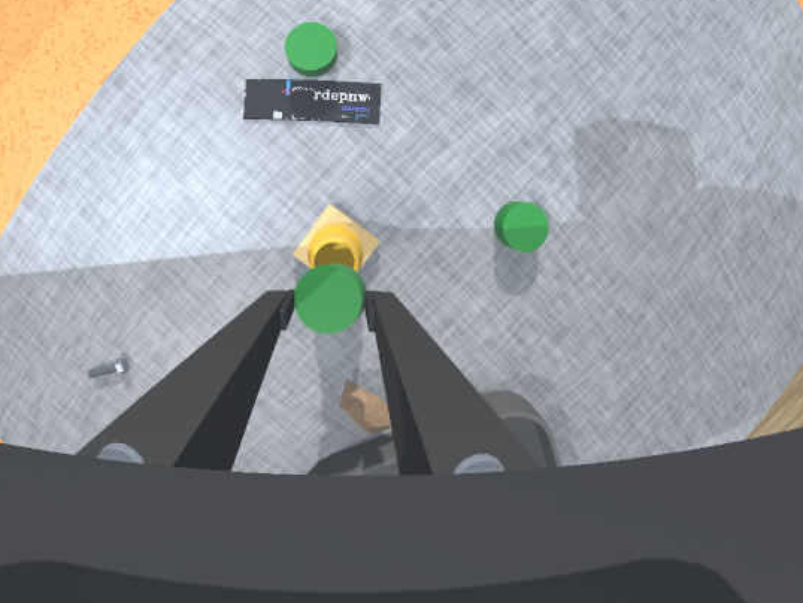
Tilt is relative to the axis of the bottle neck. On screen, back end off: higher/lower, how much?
Higher, 7°
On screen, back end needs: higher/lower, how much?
Lower, 7°
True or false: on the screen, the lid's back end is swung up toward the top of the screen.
True
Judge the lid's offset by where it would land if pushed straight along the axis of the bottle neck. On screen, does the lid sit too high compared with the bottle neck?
No
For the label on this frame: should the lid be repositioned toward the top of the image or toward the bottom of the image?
Top
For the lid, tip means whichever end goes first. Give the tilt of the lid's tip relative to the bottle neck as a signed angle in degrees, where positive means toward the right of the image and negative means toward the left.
+10°
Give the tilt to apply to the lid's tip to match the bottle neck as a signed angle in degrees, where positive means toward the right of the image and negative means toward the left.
-10°
